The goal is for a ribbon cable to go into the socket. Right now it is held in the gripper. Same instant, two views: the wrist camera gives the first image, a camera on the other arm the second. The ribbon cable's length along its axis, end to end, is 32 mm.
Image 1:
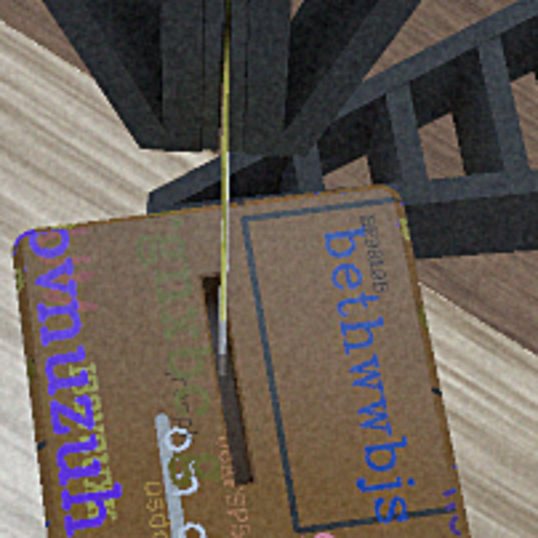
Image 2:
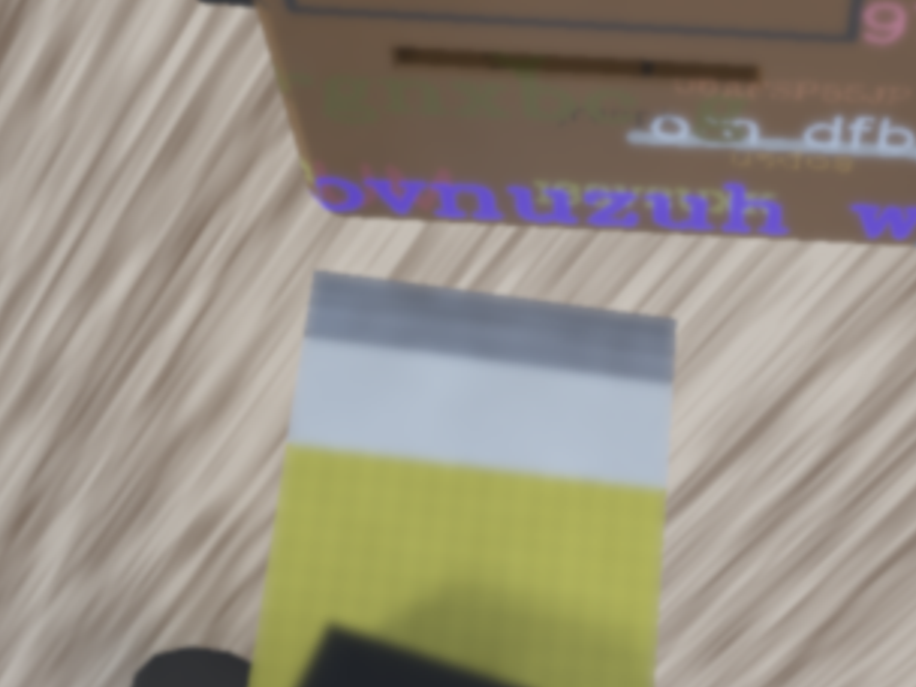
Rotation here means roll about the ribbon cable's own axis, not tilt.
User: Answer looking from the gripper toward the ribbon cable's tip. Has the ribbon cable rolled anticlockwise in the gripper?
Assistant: yes
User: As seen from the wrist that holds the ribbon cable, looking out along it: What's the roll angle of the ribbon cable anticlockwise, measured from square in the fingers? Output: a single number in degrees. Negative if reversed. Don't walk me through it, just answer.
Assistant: 2
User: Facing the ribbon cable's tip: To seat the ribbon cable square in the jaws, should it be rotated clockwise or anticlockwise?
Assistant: anticlockwise
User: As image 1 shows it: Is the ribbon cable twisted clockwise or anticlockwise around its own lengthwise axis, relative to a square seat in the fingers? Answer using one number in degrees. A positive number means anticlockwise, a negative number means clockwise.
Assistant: 2
